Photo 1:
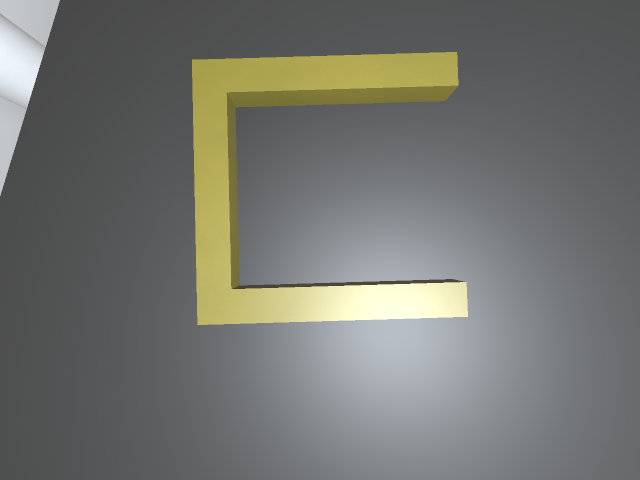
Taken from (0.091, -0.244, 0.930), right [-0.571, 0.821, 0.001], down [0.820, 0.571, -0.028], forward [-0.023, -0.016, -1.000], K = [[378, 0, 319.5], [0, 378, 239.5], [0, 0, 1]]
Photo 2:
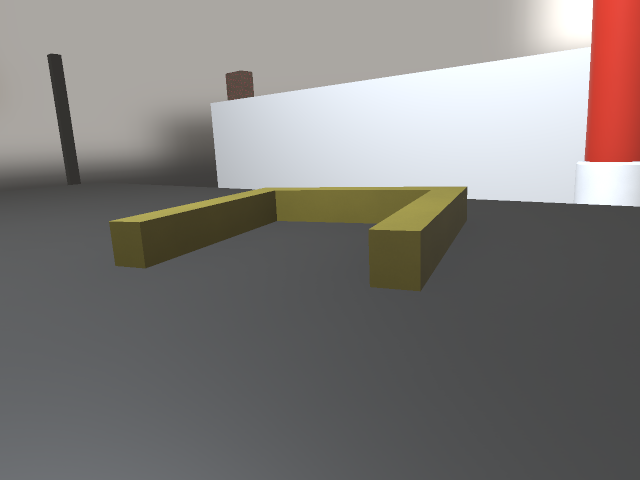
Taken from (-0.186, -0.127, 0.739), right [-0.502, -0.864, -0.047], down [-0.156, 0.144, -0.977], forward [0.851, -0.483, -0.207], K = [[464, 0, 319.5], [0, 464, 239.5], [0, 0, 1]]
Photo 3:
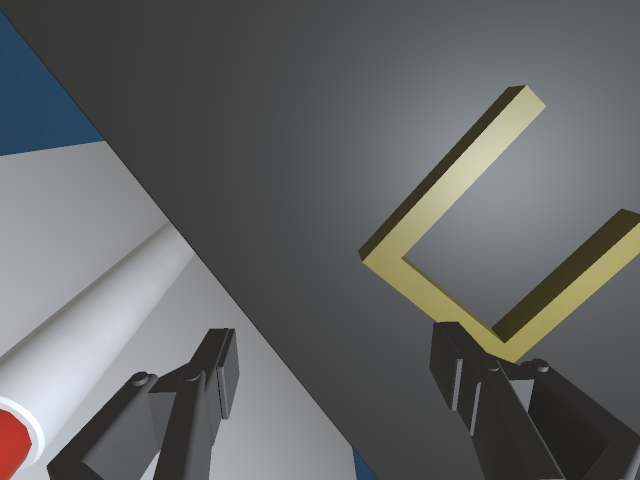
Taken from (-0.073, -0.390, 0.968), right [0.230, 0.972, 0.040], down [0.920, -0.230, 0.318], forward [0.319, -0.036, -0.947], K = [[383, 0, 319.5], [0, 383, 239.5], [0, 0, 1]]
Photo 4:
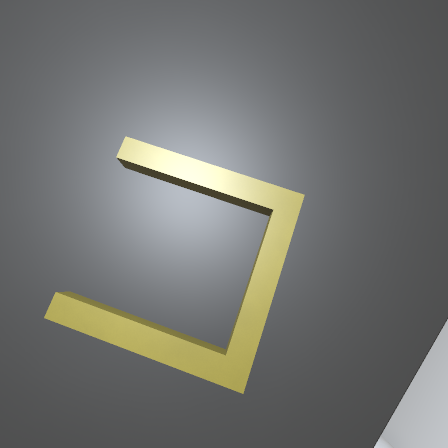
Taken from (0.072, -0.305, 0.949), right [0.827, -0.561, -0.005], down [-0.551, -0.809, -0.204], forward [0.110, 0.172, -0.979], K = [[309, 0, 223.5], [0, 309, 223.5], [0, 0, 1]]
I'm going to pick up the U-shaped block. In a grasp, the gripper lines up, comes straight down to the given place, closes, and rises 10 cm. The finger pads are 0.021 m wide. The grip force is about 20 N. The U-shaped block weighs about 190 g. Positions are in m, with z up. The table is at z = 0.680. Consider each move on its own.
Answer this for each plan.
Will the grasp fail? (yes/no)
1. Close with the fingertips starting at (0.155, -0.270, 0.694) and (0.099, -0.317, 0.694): yes
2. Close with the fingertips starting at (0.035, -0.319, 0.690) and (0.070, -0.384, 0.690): yes
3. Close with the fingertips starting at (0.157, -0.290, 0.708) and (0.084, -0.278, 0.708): yes
